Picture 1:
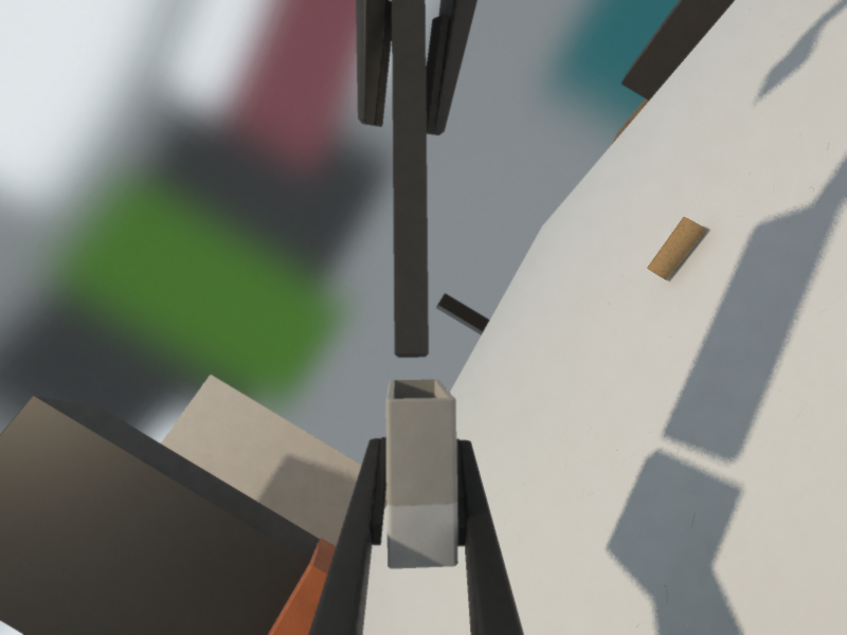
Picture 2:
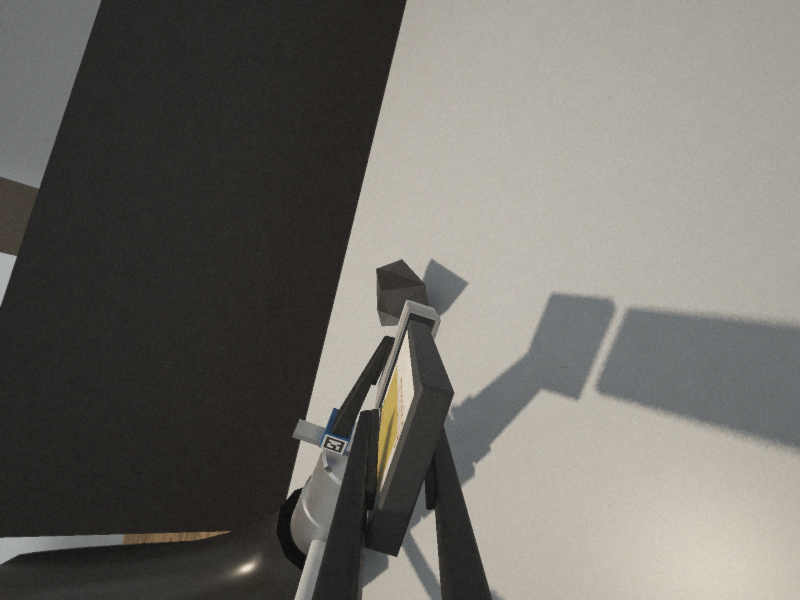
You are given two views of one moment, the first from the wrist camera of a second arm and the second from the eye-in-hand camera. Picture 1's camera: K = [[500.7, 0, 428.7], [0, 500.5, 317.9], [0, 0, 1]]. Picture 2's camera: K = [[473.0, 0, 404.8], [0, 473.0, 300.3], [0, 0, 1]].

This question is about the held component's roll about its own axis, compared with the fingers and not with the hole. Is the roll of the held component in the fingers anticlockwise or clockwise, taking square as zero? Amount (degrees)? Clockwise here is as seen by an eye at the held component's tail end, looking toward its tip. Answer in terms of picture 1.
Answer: clockwise, 18.7°
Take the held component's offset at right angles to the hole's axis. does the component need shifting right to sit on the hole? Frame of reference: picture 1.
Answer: yes
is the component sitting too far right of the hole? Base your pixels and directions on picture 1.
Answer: no
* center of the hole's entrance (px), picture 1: [417, 387]
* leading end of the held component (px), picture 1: [409, 354]
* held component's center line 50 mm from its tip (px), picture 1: [408, 196]
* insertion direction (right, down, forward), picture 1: [0.01, 1.00, -0.03]
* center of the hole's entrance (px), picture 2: [407, 364]
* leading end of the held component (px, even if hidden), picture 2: [403, 367]
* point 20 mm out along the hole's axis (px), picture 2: [408, 374]
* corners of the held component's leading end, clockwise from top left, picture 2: [411, 321], [425, 326], [396, 411], [382, 407]
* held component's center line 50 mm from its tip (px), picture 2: [405, 398]
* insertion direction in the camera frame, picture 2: [-0.01, -0.11, 0.99]
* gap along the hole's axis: 10.5 mm
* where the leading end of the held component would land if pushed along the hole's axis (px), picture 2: [403, 362]
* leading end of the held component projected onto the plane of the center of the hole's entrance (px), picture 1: [409, 387]
